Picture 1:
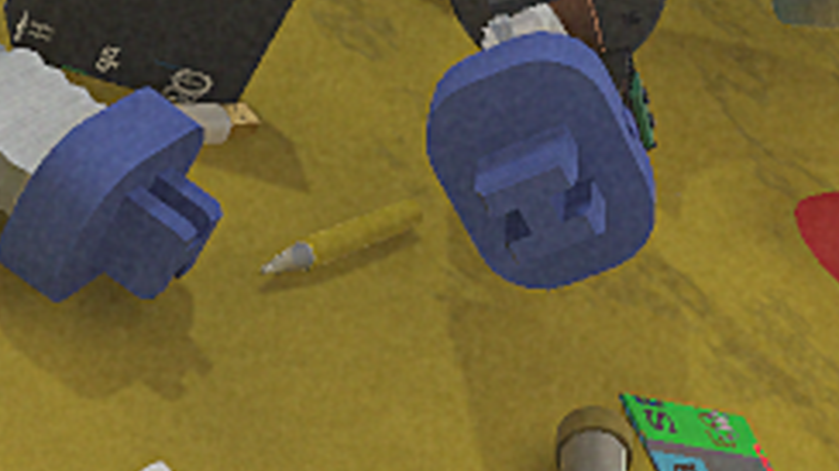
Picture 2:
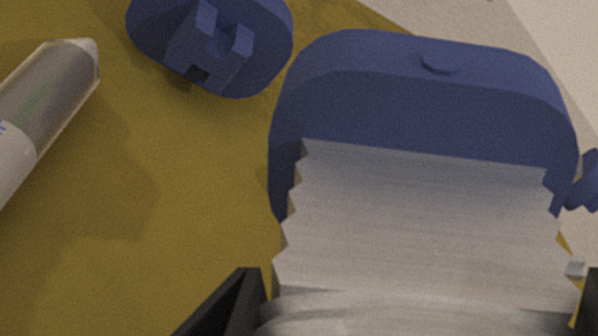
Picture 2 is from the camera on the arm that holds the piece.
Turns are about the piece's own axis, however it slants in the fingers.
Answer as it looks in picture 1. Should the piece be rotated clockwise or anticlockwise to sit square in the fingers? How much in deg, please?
Clockwise, 9 degrees
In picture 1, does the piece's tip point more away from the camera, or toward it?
Toward
